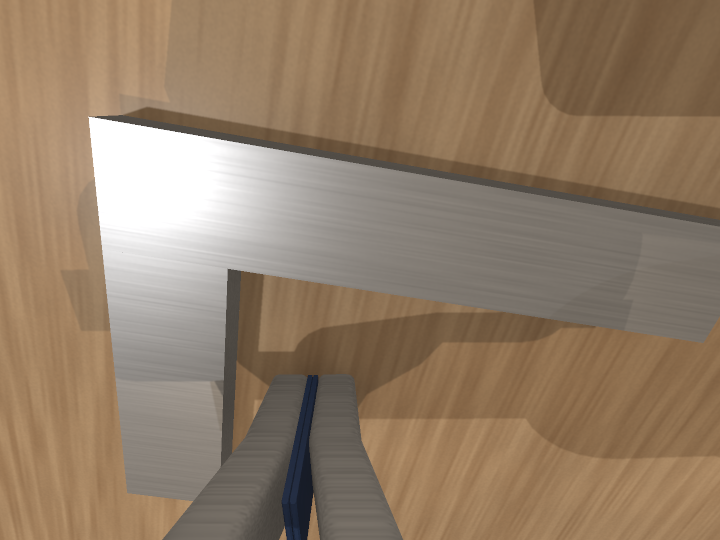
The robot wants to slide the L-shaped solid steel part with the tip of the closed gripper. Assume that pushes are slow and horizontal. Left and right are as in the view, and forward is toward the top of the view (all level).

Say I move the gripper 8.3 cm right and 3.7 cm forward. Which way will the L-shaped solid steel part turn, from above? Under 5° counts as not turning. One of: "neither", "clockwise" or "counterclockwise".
counterclockwise
